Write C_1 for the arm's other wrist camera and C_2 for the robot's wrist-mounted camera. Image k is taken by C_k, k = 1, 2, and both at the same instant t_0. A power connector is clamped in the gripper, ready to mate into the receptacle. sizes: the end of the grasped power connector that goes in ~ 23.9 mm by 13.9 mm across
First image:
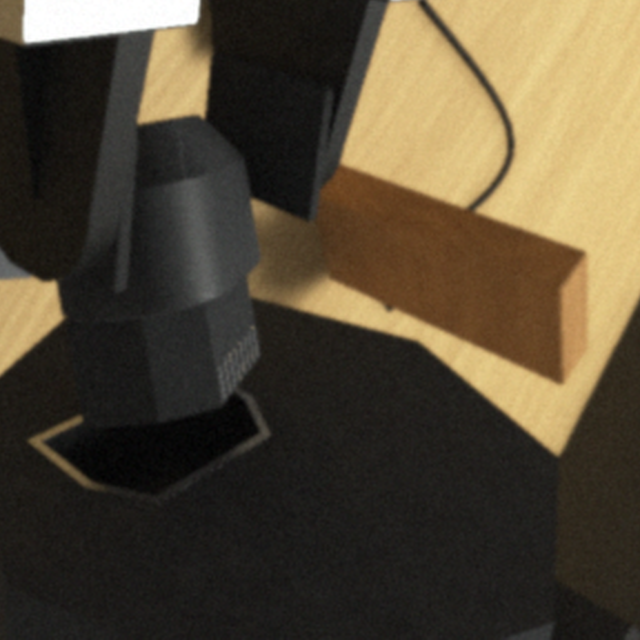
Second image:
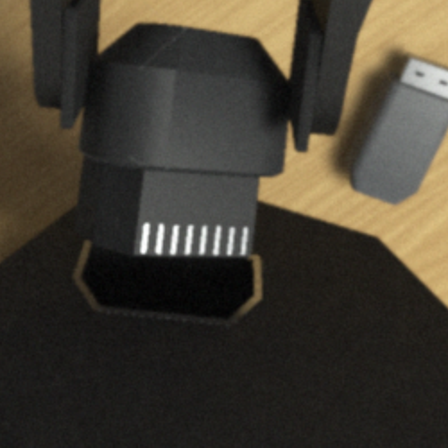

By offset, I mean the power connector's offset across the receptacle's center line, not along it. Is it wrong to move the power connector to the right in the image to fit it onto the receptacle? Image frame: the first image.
Yes

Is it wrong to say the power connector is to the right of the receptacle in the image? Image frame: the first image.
No

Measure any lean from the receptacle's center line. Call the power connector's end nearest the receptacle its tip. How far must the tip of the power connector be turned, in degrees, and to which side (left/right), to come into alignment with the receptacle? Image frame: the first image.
15.0 degrees, left

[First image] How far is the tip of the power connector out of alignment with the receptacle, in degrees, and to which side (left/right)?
15.0 degrees, right

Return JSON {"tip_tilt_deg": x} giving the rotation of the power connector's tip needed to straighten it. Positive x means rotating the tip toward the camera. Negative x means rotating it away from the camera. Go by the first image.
{"tip_tilt_deg": -15.6}

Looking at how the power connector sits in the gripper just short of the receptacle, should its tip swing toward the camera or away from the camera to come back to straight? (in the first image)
Its tip should swing 15.6° away from the camera.

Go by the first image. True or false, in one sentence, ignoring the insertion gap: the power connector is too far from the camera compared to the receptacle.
False, it is not too far from the camera.

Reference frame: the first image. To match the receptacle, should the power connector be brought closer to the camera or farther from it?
Farther
